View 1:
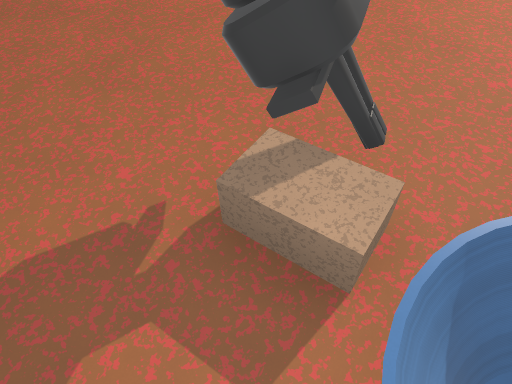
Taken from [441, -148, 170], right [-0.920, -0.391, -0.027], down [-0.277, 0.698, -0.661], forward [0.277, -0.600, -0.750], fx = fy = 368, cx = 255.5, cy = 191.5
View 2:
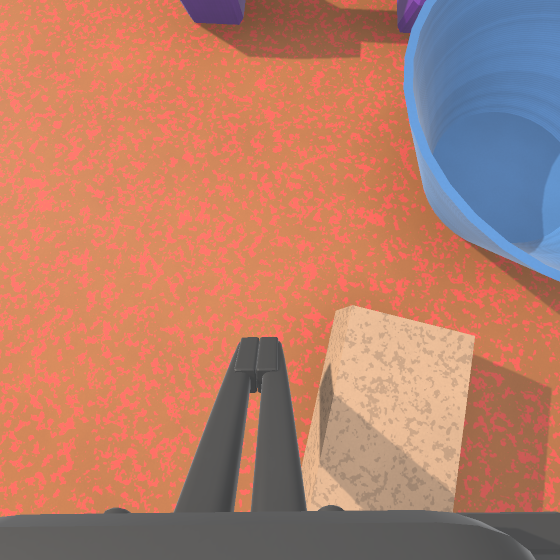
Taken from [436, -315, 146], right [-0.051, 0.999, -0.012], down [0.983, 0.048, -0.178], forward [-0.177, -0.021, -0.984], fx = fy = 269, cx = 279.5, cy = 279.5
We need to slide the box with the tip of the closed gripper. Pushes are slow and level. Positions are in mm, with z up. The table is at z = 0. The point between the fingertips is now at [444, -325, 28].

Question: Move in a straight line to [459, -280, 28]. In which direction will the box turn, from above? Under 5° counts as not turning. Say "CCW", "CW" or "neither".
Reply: CW

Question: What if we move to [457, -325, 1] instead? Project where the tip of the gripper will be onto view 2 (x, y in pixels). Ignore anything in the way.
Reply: [263, 369]

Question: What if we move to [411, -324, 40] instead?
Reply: [264, 266]

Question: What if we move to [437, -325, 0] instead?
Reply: [265, 329]

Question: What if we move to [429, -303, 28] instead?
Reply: [311, 314]

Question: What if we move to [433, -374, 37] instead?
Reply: [138, 314]
